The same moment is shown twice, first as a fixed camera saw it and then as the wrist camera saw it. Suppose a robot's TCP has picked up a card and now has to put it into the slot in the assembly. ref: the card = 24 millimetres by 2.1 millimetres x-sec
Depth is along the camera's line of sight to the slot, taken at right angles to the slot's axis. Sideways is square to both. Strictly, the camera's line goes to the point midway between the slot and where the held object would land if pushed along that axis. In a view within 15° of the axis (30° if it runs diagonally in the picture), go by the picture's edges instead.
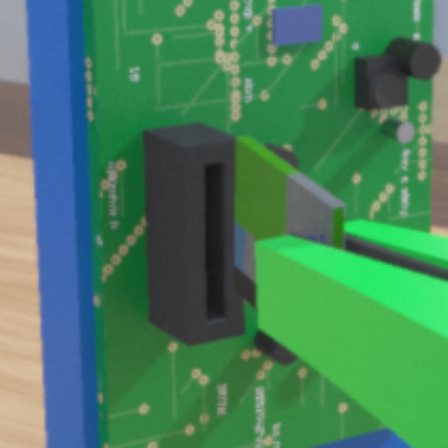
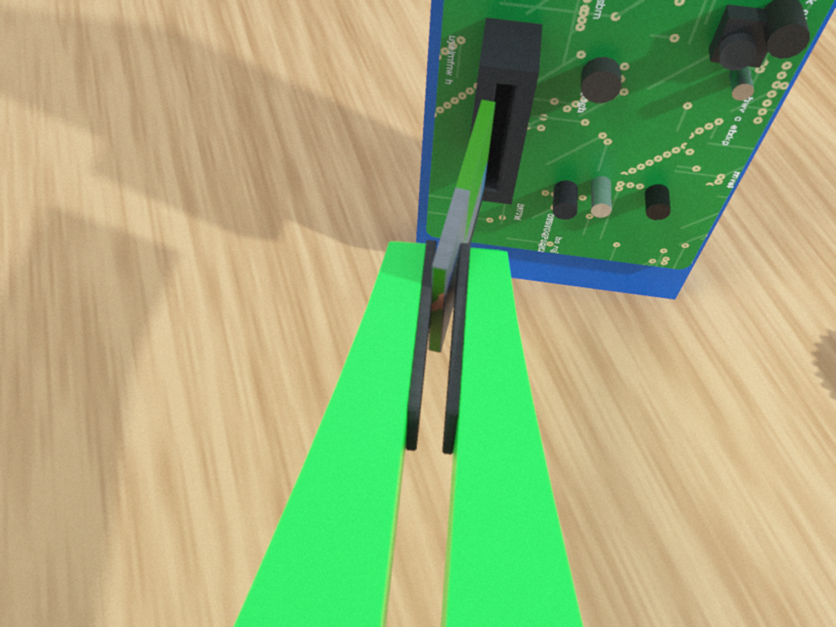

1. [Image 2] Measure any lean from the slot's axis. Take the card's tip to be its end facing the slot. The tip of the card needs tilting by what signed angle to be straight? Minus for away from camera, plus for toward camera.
-4°
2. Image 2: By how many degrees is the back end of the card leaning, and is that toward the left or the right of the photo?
7°, toward the left.
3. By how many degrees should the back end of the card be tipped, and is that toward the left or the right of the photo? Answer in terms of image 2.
7°, toward the right.
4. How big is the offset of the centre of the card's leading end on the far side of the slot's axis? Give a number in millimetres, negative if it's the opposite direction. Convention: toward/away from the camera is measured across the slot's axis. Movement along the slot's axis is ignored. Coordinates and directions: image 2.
-8.2
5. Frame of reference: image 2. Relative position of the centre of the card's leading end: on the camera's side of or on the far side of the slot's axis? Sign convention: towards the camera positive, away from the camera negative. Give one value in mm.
8.2
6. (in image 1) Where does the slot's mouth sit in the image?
(215, 243)
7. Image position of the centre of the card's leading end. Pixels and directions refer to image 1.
(241, 213)
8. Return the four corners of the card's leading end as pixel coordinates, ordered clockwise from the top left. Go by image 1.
(234, 137), (248, 135), (247, 288), (234, 290)
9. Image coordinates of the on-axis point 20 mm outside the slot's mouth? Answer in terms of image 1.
(281, 276)
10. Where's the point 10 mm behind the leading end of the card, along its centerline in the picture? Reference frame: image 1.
(268, 236)
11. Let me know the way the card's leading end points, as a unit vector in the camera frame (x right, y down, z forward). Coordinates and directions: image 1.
[-0.45, -0.31, 0.84]
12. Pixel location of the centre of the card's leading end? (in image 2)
(482, 154)
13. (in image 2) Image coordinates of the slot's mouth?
(496, 141)
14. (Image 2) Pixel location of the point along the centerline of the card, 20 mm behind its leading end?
(455, 248)
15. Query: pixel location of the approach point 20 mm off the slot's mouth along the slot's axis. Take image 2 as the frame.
(488, 221)
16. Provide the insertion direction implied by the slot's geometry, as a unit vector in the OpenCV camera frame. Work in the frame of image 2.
[0.13, -0.81, 0.57]
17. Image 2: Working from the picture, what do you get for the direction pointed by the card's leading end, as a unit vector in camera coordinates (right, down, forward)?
[0.25, -0.83, 0.50]
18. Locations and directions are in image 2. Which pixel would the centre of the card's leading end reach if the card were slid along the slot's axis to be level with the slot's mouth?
(488, 104)
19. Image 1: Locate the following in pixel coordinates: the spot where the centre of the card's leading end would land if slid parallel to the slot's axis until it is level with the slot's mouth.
(199, 194)
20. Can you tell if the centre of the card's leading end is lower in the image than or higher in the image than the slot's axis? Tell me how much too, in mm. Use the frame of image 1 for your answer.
5.7 mm higher
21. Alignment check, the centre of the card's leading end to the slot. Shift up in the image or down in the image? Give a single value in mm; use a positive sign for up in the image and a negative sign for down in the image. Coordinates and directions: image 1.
-5.7
